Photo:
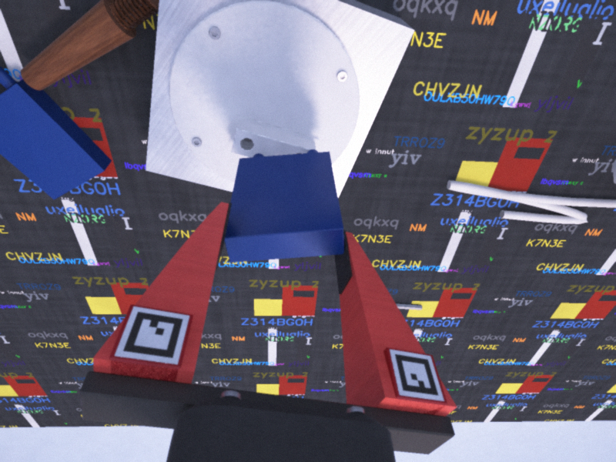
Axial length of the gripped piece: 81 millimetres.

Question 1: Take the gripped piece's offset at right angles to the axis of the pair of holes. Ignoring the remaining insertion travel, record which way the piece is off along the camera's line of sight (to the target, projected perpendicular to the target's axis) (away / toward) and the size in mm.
Away, 2.1 mm

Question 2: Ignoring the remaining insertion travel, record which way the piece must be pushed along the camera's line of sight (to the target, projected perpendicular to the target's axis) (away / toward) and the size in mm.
Toward, 2.1 mm

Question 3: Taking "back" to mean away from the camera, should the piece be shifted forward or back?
forward

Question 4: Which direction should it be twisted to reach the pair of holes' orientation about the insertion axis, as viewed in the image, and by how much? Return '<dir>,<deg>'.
clockwise,22

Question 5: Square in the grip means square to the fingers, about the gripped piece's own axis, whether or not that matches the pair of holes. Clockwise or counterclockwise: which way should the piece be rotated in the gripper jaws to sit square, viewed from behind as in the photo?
Clockwise

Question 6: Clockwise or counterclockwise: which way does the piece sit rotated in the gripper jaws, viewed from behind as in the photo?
Counterclockwise

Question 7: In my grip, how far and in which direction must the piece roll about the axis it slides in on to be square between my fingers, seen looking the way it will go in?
22° clockwise

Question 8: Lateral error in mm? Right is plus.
7.3 mm
